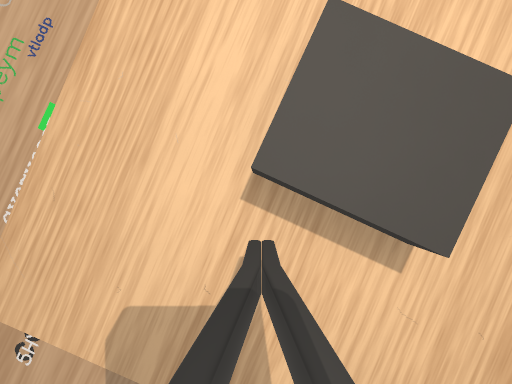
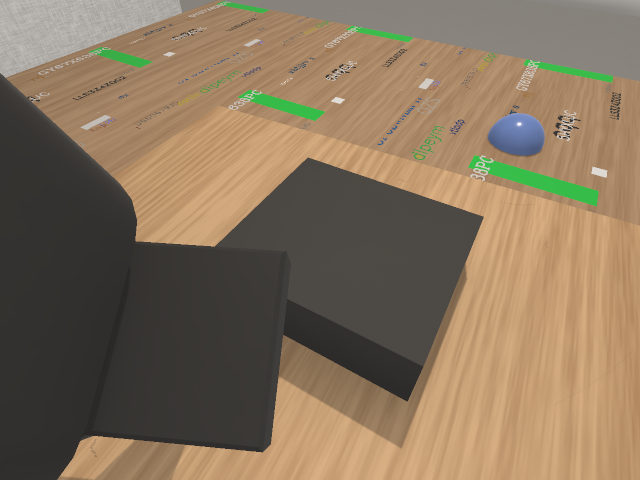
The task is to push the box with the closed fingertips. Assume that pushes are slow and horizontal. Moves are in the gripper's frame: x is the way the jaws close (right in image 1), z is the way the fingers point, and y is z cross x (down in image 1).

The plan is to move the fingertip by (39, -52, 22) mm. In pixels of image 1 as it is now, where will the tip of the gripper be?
(338, 143)

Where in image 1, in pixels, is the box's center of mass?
(373, 134)

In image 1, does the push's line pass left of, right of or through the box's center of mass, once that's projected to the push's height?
Left of it

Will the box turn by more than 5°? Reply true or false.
true
